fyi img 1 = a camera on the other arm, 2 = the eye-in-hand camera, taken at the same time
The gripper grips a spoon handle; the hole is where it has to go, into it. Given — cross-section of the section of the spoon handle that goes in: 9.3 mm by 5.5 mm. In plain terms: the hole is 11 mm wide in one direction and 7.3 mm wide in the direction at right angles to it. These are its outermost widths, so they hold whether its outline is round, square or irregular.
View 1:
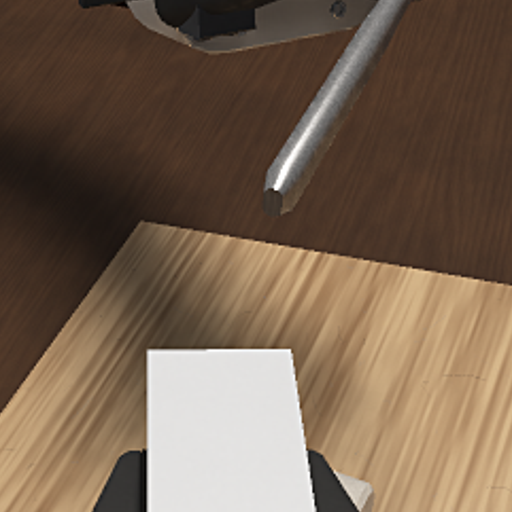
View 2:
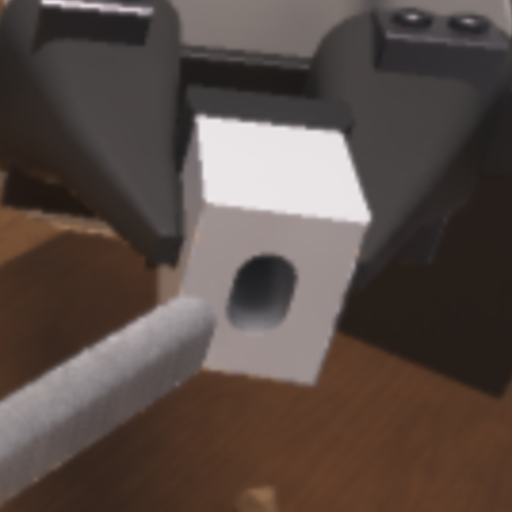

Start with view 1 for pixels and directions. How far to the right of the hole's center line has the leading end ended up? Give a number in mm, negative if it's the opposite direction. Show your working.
Leading end at (272, 202), hole at (215, 403)
Gap along the axis ≈ 35.5 mm
Pushed straight in, it lands at (297, 359)
Its miss has a component of 85.9 px to the right
Scale that way ≈ 7.28 px/mm
Offset = 85.9 / 7.28 = 11.8 mm
So: 11.8

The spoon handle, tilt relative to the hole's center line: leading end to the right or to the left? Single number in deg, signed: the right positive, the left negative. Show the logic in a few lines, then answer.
Leading end at (272, 202)
50 mm back along its center line: (361, 58)
If it were straight, that would be at (249, 53)
The difference has a component of 110.1 px to the right
At about 5.19 px/mm, that's 110.1 / 5.19 = 21.2 mm
Its rear end leans asin(21.2 / 50) = 25° that way, so its leading end points to the left
So: -25

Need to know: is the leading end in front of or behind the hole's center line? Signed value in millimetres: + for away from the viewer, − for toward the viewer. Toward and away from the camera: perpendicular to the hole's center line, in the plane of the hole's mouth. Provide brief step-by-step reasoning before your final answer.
View 1: leading end at (272, 202), hole at (215, 403)
View 2: leading end at (199, 327), hole at (261, 294)
Let g be the gap along the axis, d the offset away from view 1's camera, and s the offset to the right in view 1
s ≈ 11.8 mm
In view 1 it looks 31.9 mm out along the axis: 0.75 g - 0.66 d + 0.04 s = 31.9
In view 2 it looks 2.2 mm out along the axis: 0.38 g + 0.8 d - 0.47 s = 2.2
Solving: g = 35.6 mm, d = -7.2 mm
So: -7.2
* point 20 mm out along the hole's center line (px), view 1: (209, 309)
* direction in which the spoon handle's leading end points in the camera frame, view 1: [-0.43, 0.68, -0.59]
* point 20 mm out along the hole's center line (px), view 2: (271, 358)
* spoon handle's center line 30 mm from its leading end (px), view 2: (69, 409)
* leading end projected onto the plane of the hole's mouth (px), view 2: (190, 216)
